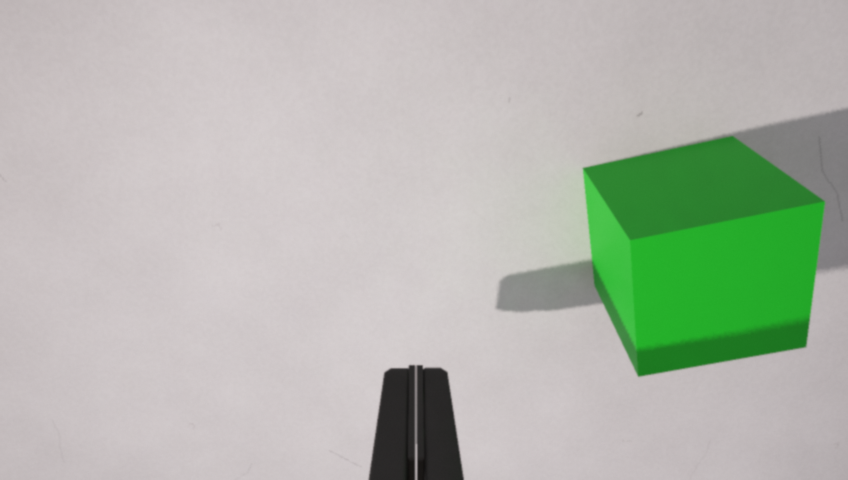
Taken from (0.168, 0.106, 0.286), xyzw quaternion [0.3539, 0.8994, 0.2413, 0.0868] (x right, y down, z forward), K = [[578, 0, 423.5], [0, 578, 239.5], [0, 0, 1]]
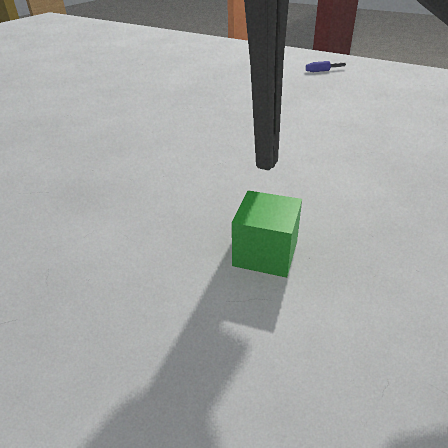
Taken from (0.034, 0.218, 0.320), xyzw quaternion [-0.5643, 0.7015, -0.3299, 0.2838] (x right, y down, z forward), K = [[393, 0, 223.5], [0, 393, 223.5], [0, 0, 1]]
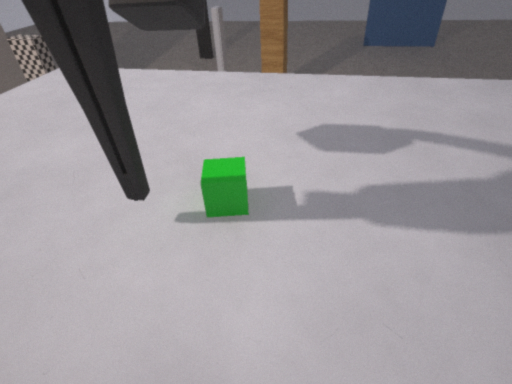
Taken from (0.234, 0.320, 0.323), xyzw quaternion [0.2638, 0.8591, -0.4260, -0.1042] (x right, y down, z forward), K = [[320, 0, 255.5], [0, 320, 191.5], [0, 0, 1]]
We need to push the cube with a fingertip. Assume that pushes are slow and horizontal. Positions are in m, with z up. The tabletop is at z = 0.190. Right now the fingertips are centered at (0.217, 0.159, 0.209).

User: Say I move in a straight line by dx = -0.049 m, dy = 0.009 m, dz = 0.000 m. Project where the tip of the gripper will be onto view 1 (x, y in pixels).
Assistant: (686, 249)

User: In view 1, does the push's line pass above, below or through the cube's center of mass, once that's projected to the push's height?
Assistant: Above it

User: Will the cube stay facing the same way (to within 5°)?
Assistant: No.

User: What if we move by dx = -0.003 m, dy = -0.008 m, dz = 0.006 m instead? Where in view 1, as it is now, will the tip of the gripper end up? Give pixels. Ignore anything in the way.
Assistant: (395, 375)
